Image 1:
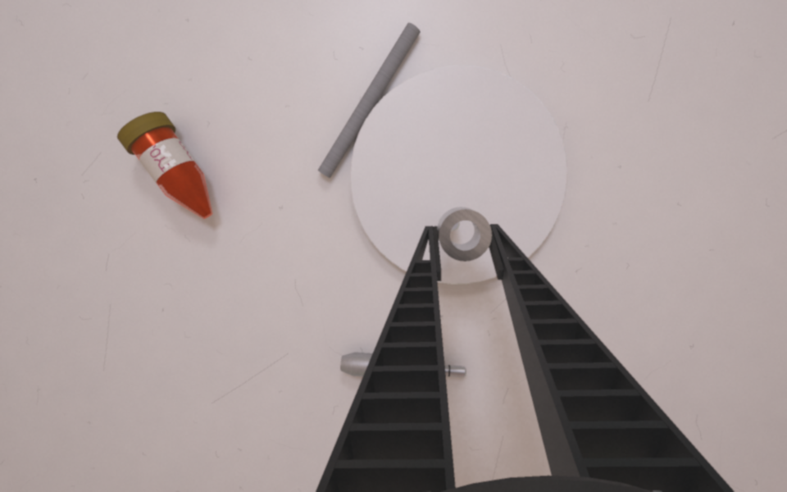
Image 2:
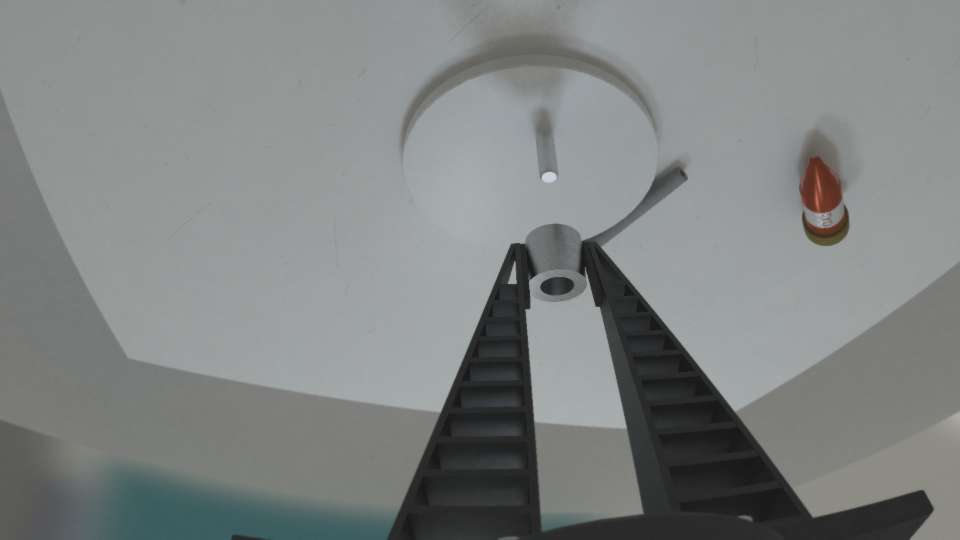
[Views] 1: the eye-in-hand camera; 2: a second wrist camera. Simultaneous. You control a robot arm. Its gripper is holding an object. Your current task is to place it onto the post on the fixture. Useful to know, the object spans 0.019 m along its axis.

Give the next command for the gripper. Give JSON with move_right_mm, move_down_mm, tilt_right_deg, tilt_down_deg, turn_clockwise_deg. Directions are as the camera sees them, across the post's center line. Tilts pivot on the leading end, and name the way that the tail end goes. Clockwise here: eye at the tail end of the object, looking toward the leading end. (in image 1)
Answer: {"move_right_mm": -1.1, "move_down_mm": 0.0, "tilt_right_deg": 0, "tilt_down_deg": 0, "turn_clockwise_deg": 0}
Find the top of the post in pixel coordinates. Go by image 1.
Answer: (452, 223)
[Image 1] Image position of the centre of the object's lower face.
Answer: (460, 230)
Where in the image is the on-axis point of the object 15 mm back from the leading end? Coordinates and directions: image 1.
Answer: (464, 234)
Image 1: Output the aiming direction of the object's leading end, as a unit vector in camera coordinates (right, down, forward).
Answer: [0.04, -0.14, 0.99]
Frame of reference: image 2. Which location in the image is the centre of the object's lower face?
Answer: (553, 241)
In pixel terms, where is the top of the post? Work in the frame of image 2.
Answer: (549, 177)
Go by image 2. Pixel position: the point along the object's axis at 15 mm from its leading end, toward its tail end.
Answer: (556, 277)
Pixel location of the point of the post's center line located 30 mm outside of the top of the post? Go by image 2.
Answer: (555, 238)
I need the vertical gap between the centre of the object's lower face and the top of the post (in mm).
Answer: 31.0 mm
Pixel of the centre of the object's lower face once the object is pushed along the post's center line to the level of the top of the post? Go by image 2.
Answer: (546, 177)
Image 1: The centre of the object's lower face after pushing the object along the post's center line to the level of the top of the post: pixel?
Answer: (454, 223)
